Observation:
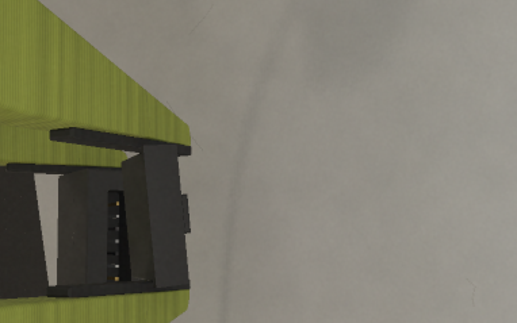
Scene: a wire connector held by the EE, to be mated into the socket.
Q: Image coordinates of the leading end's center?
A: [139, 218]
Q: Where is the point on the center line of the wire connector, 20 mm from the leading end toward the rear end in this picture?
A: [163, 215]
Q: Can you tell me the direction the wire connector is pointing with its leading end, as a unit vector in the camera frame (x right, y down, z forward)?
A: [-0.48, 0.04, 0.88]
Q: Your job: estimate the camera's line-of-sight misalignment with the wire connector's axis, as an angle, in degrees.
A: 12 degrees
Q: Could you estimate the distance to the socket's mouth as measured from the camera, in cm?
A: 18.9 cm
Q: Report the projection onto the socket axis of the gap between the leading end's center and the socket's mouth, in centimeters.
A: 2.69 cm
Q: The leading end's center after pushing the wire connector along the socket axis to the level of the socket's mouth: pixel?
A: [97, 221]
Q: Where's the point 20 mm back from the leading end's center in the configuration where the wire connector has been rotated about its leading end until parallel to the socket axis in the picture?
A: [179, 215]
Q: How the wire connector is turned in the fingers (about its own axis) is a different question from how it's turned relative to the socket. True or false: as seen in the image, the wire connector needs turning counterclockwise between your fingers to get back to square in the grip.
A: False
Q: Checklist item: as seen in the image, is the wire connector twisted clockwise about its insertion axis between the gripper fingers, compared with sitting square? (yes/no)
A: No
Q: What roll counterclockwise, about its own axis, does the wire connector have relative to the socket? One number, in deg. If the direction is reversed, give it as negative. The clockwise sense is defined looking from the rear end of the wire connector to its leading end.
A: 6
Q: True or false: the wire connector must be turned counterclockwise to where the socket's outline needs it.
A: False
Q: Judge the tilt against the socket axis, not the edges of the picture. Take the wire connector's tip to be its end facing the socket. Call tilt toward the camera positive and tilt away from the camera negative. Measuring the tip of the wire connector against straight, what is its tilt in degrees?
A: -9°
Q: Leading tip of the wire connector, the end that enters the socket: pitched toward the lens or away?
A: Away
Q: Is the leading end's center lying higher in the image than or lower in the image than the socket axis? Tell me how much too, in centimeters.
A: Higher, 0.48 cm
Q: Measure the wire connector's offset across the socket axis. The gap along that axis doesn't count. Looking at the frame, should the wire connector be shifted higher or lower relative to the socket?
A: Lower
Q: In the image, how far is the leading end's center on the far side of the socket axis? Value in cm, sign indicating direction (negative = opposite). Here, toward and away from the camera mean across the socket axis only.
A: -0.49
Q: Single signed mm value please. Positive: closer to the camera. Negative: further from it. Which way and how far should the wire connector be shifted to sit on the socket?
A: -4.9
